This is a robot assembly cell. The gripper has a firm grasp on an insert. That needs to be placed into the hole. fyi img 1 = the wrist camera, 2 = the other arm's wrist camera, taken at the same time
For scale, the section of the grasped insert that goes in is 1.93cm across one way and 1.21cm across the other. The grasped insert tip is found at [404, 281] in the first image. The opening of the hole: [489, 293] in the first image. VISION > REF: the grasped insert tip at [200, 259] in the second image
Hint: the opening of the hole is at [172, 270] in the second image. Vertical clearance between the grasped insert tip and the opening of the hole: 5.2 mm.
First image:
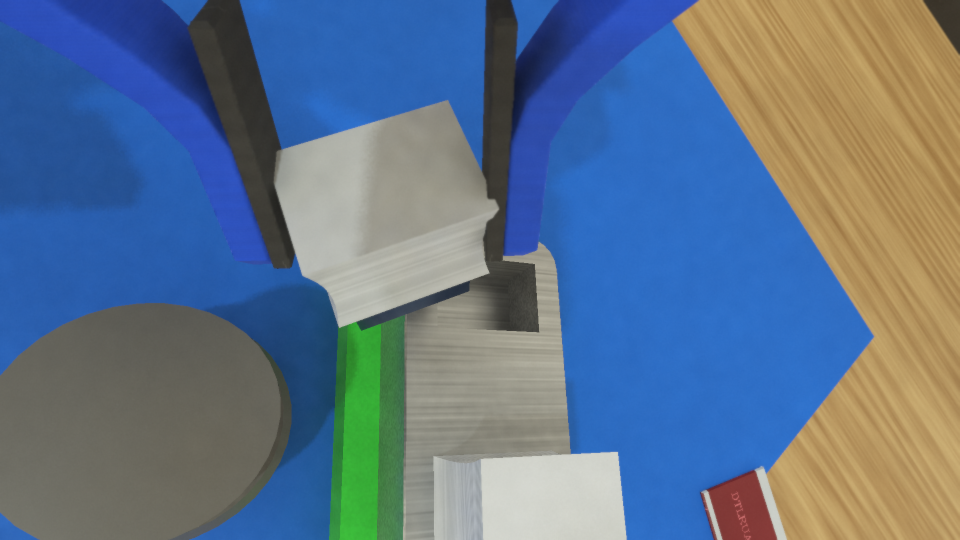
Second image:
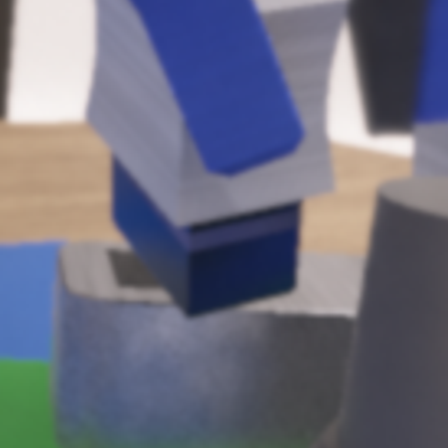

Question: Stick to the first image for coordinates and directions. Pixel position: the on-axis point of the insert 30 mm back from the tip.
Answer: [383, 193]
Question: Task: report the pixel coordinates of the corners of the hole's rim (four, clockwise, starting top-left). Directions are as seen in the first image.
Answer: [436, 253], [534, 263], [539, 332], [437, 327]
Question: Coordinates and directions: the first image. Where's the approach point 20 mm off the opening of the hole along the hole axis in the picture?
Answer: [539, 264]
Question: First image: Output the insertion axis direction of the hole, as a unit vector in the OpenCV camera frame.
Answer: [-0.40, 0.28, 0.87]
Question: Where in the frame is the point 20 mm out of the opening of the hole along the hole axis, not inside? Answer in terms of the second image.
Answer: [186, 99]
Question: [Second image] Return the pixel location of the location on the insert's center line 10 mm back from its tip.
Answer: [203, 176]
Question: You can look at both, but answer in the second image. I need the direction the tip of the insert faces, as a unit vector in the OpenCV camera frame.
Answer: [-0.05, 0.87, 0.49]
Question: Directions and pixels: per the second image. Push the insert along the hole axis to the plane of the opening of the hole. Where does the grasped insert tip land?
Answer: [196, 308]
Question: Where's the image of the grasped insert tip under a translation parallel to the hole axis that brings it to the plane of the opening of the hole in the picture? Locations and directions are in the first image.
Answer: [396, 288]
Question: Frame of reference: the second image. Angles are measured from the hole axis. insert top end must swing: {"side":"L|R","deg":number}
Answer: {"side":"R","deg":3}
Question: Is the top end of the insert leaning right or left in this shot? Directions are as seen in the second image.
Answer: Left.
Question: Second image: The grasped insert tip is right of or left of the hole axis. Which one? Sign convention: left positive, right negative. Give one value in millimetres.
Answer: -3.0
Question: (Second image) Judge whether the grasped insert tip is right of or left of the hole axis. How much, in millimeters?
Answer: right, 3.0 mm
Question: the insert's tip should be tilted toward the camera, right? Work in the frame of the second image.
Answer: yes
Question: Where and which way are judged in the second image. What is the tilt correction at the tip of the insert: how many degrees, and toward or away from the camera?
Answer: 22° toward the camera
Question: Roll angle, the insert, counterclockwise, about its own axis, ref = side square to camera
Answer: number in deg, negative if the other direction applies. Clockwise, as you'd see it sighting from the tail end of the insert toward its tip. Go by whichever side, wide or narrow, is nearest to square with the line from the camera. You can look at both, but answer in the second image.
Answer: 26
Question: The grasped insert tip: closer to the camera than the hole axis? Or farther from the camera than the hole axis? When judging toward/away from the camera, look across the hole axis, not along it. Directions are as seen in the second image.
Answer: closer
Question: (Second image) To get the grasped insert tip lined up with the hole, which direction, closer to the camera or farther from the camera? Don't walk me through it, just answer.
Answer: farther
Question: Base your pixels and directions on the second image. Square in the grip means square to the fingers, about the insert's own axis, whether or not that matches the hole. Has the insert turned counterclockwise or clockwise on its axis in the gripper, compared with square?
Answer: counterclockwise
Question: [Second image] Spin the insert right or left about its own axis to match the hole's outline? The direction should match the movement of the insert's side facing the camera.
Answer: left
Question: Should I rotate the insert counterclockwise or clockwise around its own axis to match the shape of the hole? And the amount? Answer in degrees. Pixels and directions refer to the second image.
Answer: clockwise, 19°
